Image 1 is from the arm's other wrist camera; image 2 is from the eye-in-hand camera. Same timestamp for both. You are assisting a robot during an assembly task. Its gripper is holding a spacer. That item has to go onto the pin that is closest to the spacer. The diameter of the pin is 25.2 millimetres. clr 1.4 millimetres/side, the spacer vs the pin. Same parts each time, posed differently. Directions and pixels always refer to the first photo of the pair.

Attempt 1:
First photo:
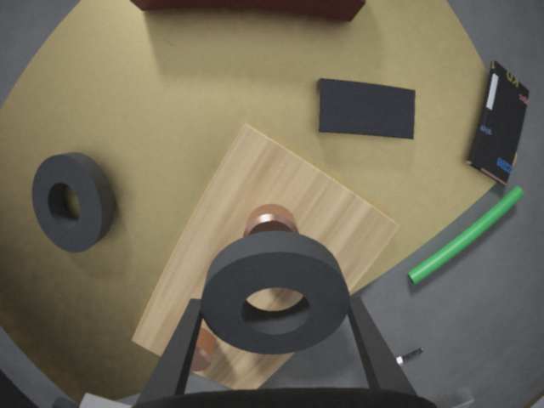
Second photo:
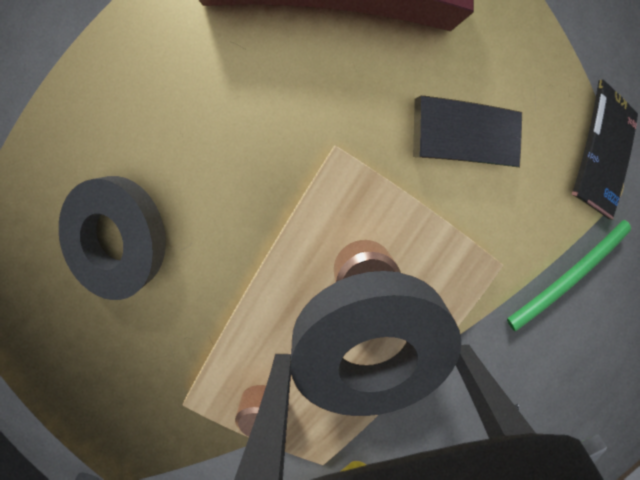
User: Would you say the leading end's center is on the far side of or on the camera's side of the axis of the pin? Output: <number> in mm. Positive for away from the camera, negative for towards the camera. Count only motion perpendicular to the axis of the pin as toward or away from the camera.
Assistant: 20
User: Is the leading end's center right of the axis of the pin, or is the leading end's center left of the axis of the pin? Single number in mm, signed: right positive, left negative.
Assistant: 1
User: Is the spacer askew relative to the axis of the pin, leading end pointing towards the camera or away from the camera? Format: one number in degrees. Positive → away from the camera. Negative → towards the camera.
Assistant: -9
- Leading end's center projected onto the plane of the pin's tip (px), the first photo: (274, 283)
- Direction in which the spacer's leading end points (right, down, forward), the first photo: [-0.04, -0.41, 0.91]

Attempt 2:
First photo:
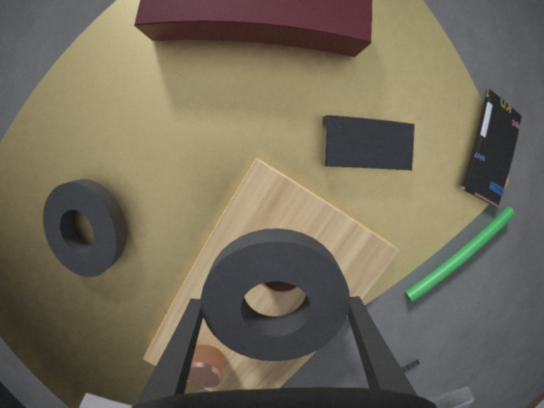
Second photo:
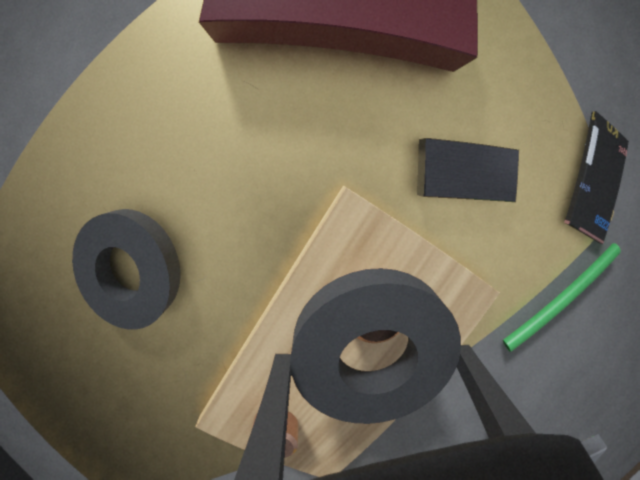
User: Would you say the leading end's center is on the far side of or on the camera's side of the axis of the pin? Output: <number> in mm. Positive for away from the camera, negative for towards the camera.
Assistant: 5
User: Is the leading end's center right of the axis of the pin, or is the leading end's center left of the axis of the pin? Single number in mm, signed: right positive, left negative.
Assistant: -4
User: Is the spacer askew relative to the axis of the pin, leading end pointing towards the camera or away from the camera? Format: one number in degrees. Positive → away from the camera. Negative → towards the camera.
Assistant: -1
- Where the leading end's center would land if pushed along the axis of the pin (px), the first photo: (274, 282)
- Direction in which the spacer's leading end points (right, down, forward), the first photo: [-0.01, -0.25, 0.97]

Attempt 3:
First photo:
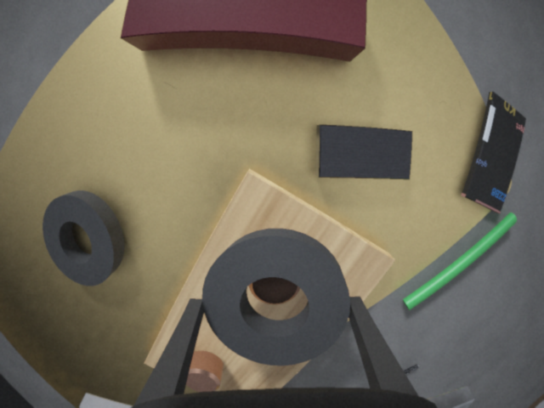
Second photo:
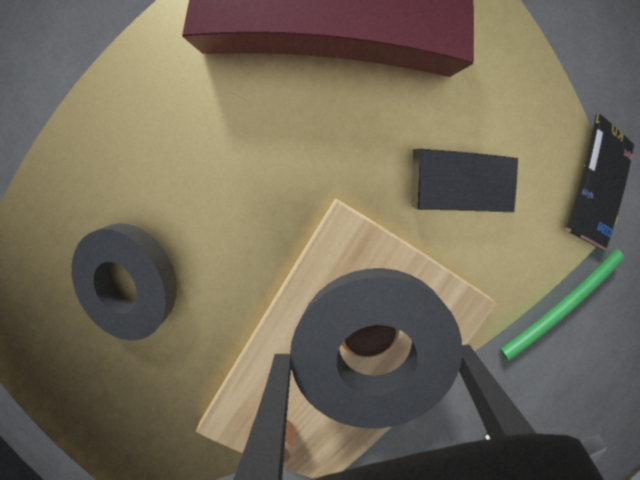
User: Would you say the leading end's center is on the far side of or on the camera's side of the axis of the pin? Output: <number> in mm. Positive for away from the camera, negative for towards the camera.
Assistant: 0
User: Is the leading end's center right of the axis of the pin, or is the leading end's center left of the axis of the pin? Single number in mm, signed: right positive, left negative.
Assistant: 1
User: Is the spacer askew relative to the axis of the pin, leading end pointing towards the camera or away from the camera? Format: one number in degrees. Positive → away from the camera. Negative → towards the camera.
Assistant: 8
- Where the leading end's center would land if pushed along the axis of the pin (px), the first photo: (277, 286)
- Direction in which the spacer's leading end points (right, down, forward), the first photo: [0.12, -0.12, 0.99]
